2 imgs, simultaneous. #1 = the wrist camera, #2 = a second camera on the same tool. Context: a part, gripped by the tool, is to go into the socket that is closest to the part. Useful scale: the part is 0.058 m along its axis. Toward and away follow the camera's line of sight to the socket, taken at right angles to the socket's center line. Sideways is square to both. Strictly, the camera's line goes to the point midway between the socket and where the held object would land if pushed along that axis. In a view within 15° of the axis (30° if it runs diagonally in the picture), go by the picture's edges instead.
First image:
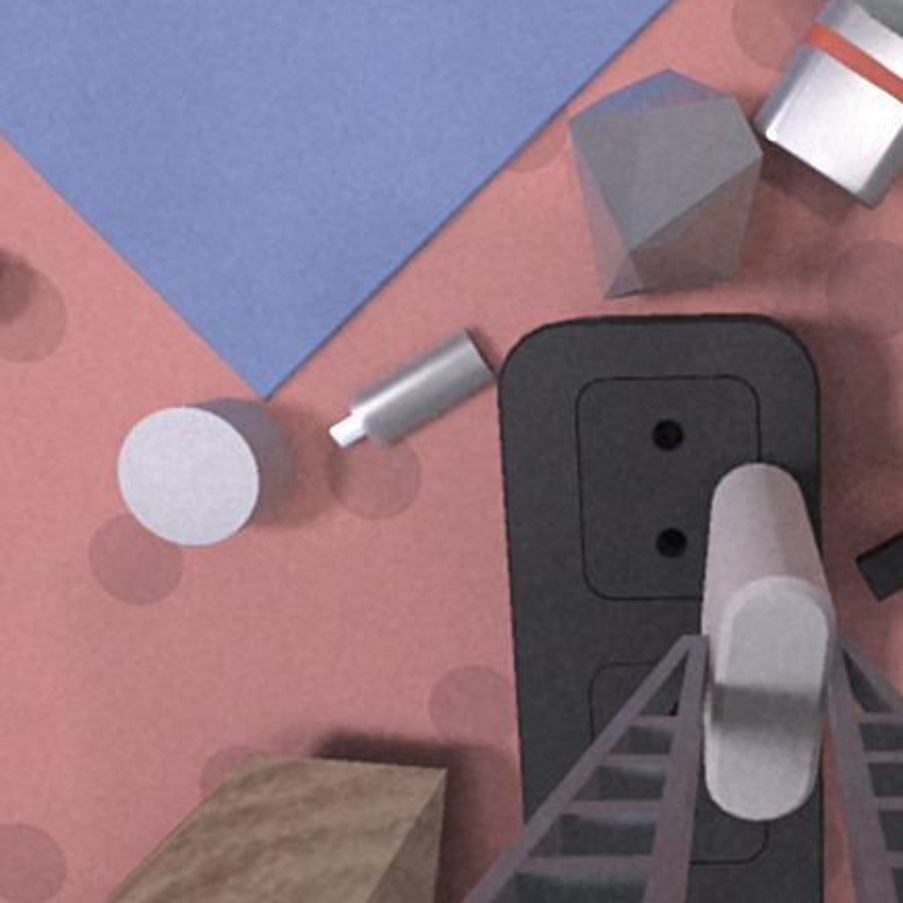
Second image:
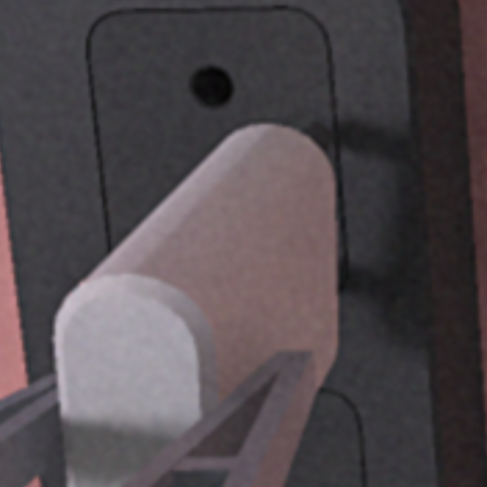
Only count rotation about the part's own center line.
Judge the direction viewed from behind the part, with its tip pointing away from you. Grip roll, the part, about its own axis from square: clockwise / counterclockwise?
clockwise
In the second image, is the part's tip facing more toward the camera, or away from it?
away
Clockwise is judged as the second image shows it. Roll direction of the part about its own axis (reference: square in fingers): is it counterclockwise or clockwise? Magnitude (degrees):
clockwise, 7°
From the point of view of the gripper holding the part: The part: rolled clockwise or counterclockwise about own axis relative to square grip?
clockwise
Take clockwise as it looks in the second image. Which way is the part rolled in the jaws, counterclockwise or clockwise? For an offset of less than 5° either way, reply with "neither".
clockwise
